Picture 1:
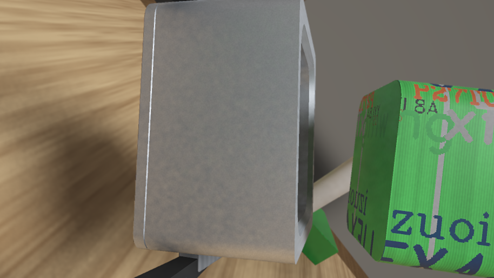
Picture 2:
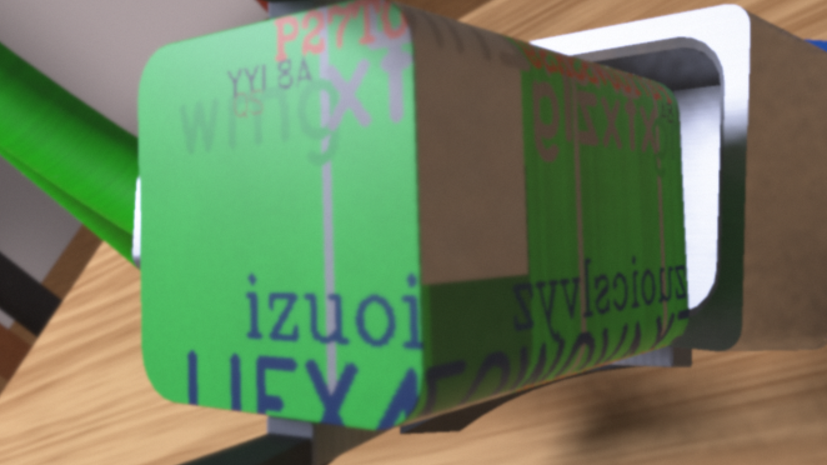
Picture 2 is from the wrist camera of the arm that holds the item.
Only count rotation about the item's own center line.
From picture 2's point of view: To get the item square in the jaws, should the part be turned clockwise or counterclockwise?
Clockwise
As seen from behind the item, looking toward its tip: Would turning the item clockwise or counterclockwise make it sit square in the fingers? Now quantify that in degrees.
Clockwise, 2°
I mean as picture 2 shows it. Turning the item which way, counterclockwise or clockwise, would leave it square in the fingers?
Clockwise
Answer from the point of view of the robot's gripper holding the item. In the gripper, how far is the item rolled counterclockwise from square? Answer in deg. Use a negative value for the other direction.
+2
